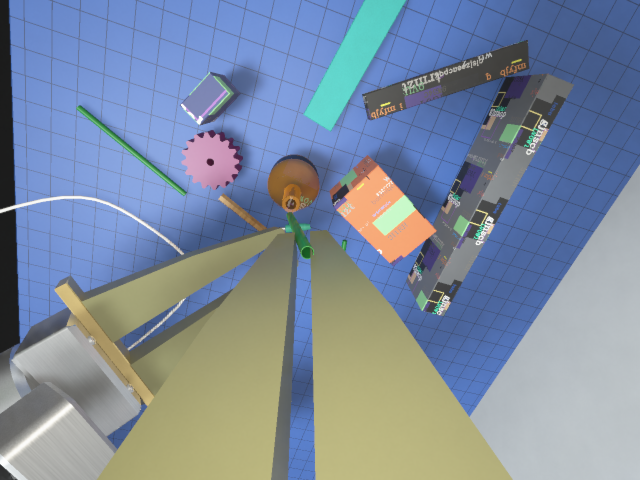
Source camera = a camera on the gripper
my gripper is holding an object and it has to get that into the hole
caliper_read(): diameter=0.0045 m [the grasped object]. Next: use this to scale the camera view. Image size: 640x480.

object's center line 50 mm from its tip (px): (296, 228)
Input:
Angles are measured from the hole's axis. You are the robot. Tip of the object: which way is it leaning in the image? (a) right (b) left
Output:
b
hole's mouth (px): (290, 204)
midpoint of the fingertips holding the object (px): (303, 242)
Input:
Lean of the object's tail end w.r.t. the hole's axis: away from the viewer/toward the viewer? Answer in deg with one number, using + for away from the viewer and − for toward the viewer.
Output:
-13
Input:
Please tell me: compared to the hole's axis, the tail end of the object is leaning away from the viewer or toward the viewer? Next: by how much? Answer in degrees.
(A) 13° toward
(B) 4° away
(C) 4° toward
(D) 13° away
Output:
A
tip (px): (290, 215)
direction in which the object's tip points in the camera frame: [-0.14, -0.19, 0.97]
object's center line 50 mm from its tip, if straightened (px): (285, 249)
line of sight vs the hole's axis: 17°
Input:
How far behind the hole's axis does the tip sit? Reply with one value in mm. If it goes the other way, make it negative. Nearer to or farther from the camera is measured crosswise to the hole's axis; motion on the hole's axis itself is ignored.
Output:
1.9
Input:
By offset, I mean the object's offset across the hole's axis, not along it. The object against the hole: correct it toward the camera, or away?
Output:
toward the camera
